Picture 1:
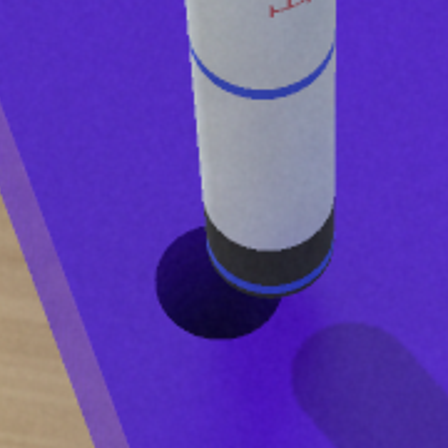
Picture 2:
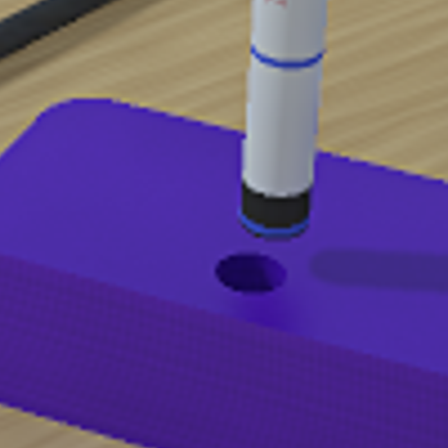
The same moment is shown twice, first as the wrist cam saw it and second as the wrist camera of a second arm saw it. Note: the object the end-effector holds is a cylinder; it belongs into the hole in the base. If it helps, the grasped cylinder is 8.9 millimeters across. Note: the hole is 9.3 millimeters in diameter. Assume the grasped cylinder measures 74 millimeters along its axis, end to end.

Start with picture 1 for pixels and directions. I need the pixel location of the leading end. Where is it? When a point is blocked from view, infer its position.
(270, 240)
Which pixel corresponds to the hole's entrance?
(219, 281)
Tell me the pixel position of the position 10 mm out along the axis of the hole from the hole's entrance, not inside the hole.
(217, 210)
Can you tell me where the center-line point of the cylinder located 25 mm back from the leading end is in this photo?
(262, 35)
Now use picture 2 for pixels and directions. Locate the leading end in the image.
(274, 220)
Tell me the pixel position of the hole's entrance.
(251, 272)
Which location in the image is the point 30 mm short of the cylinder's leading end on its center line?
(290, 15)
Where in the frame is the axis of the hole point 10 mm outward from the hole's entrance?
(256, 207)
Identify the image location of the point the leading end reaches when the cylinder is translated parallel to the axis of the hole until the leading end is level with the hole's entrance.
(270, 262)
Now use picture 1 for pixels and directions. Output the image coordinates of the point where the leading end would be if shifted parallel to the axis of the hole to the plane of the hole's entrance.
(270, 286)
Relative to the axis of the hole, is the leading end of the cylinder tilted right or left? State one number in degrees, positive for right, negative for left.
+1
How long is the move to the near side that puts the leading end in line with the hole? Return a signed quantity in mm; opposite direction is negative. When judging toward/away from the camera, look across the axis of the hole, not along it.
0
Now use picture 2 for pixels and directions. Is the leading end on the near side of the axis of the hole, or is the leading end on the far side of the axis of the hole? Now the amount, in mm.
far side, 3 mm
